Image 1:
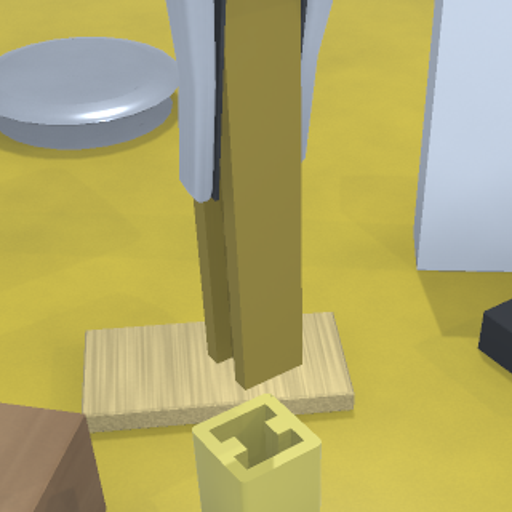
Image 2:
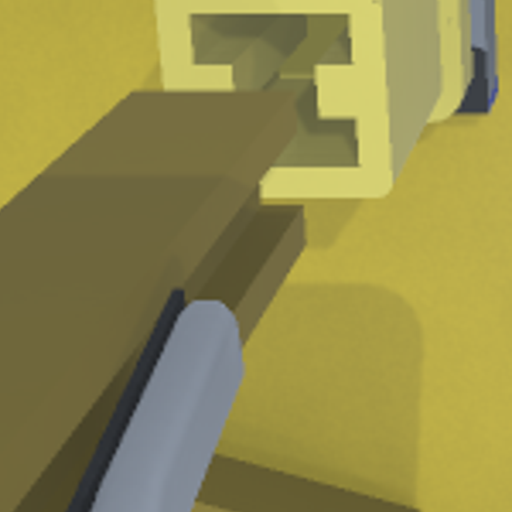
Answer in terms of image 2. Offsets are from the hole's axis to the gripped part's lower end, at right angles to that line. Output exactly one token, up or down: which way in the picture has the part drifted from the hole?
down
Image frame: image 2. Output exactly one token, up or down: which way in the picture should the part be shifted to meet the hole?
up
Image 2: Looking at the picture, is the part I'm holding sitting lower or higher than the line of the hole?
lower
